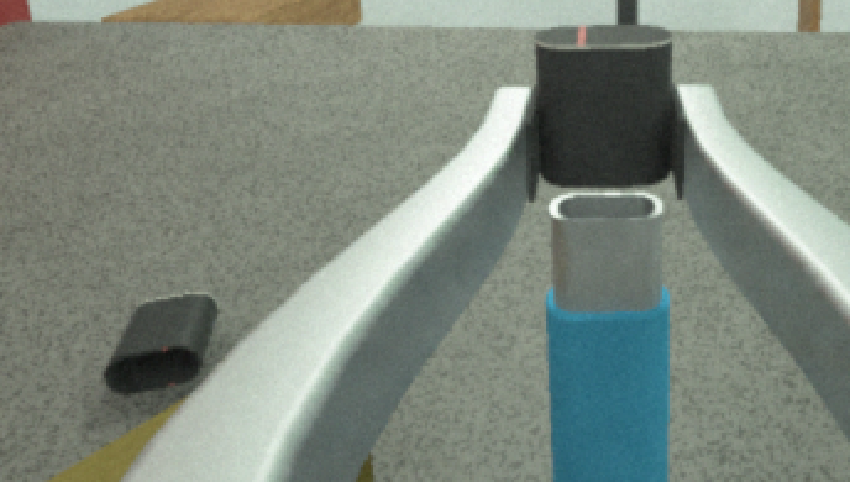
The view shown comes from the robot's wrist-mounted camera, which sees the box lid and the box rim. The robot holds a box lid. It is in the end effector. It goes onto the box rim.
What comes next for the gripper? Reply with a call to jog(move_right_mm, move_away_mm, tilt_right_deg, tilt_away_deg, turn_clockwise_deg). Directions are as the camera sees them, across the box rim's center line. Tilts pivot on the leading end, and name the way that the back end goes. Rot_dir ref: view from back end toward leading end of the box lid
jog(0.0, 0.0, 0, 0, 0)

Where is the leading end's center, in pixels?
(605,171)

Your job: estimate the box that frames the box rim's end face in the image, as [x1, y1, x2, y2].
[550, 192, 662, 220]

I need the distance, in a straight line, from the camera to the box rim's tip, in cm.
14.4 cm

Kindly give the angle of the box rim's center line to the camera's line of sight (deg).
61

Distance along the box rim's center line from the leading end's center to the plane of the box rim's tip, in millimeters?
7.2 mm

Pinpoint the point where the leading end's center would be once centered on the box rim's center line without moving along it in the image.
(605,171)

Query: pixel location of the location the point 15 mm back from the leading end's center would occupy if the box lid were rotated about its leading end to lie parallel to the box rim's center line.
(604,96)
